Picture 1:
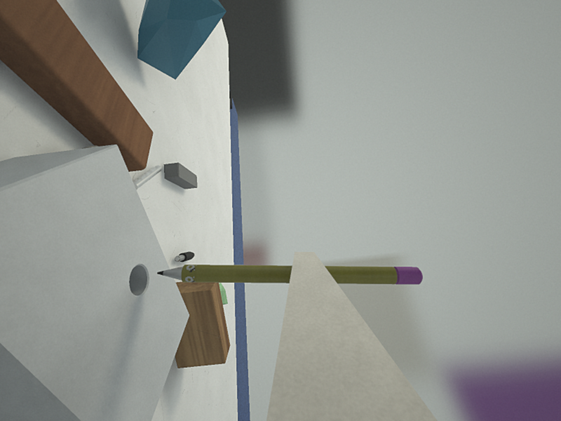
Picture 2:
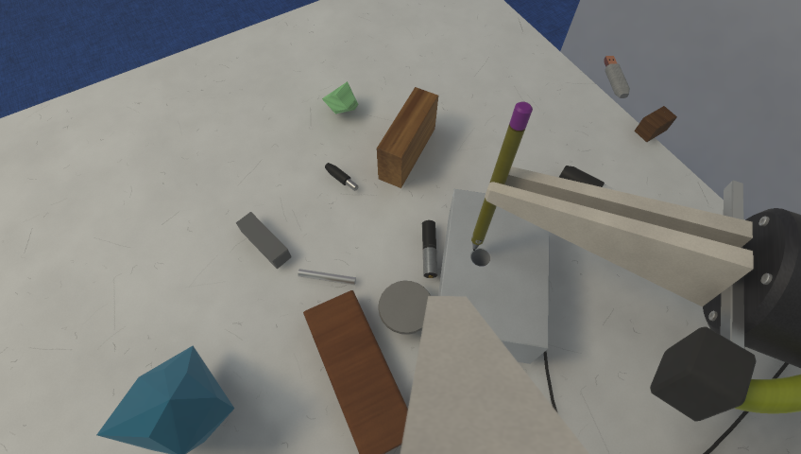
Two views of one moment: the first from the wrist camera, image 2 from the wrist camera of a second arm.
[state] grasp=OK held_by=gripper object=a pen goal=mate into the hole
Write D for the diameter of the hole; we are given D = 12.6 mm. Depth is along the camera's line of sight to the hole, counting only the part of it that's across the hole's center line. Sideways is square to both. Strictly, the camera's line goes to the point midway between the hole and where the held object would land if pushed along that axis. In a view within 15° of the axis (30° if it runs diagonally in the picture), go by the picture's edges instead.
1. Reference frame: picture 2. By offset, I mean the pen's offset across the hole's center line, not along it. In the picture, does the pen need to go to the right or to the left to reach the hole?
It needs to go to the right.
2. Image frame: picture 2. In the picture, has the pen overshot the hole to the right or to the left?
It has overshot to the left.
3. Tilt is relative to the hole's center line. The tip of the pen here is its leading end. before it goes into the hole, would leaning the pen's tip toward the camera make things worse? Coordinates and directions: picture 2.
yes
